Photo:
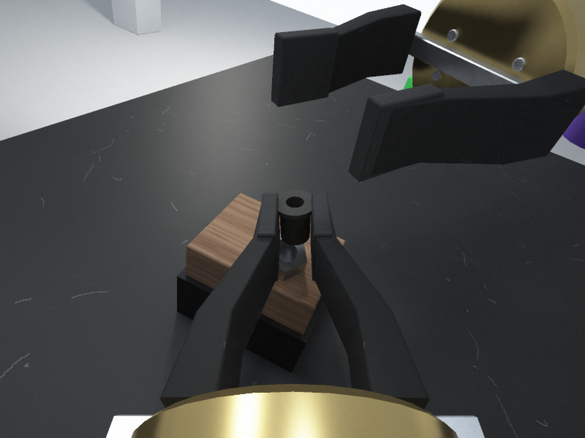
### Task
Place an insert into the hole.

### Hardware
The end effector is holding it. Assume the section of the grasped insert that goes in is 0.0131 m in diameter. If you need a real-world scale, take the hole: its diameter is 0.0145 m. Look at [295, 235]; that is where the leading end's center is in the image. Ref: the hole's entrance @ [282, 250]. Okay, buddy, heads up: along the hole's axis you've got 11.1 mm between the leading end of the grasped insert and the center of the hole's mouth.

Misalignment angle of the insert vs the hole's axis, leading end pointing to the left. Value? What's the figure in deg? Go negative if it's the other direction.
-13
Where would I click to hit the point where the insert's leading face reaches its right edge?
[309, 237]
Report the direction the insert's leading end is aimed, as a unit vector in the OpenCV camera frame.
[0.01, 0.76, 0.65]
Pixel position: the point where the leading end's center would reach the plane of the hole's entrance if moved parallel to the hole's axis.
[289, 251]
